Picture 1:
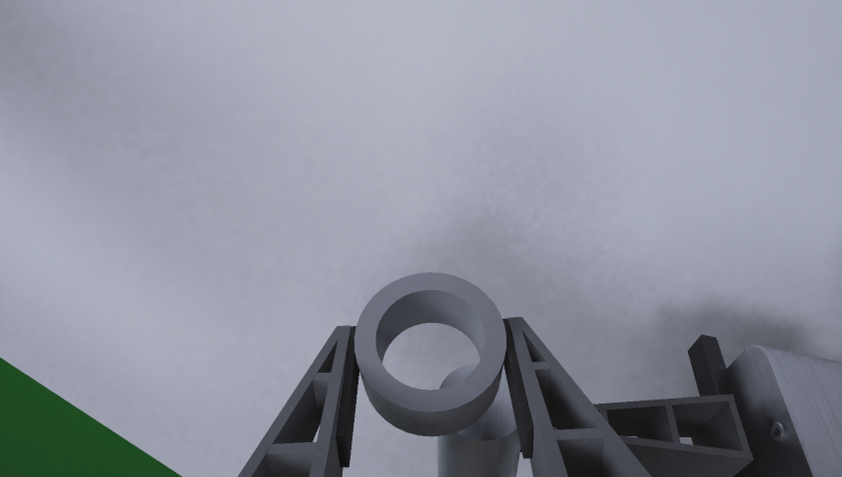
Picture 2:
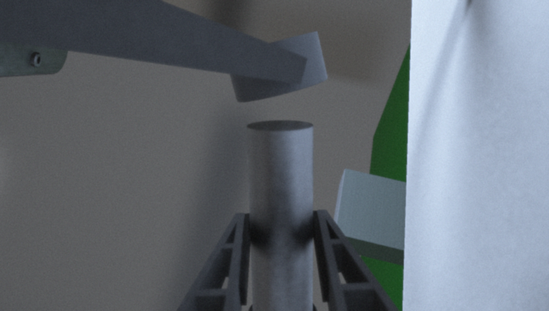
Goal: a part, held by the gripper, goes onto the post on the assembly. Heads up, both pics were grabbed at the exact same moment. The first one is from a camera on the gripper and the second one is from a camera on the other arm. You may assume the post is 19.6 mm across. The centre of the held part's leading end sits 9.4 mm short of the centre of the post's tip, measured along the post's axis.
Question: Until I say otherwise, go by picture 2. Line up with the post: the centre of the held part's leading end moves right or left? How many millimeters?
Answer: 0.8 mm left

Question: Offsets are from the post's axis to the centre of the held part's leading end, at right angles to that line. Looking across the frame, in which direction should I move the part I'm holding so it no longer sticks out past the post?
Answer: To the left.

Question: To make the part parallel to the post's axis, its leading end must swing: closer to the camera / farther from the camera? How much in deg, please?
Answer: 1° closer

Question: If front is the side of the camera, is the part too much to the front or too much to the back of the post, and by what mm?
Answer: Too much to the back, 11.0 mm.

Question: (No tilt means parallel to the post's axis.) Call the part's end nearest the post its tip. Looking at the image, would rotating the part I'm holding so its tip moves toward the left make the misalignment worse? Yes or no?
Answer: No

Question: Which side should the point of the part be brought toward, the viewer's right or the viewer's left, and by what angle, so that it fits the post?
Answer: The viewer's left, 13°

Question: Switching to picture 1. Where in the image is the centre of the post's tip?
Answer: x=482, y=399

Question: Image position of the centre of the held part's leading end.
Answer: x=431, y=367

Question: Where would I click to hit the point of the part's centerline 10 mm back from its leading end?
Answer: x=430, y=347

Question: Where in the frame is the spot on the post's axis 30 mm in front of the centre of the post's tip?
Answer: x=488, y=307

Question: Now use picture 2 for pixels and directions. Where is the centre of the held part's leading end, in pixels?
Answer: x=282, y=89

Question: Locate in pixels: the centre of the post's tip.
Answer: x=279, y=125

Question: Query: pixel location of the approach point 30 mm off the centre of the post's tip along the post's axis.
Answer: x=278, y=18

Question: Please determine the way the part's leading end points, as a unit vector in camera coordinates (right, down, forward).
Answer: [0.25, 0.94, 0.23]

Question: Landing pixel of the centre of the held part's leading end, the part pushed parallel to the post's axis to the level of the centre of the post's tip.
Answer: x=282, y=119

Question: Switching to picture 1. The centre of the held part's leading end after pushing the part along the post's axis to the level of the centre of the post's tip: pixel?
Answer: x=432, y=393

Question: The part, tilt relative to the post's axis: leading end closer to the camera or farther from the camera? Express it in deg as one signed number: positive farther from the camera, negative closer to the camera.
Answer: 13

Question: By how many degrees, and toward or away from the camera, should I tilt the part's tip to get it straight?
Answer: 13 degrees, toward the camera.
